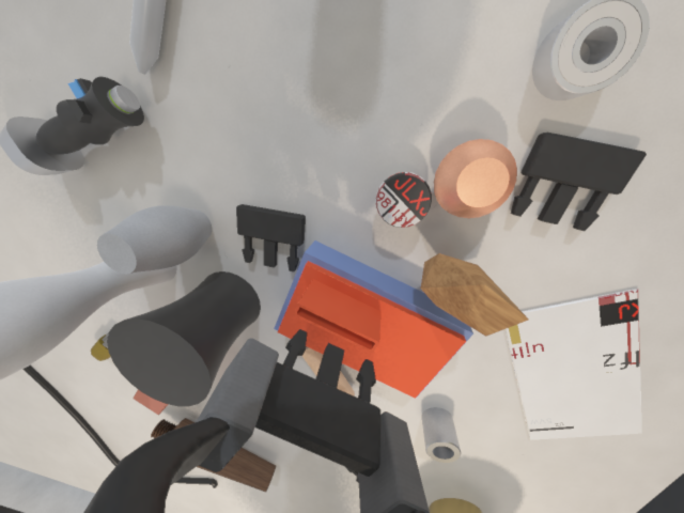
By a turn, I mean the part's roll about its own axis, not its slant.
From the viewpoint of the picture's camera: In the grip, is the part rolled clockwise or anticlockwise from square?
anticlockwise
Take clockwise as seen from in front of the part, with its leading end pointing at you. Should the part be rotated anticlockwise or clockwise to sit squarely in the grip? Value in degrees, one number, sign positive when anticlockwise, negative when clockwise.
13.0
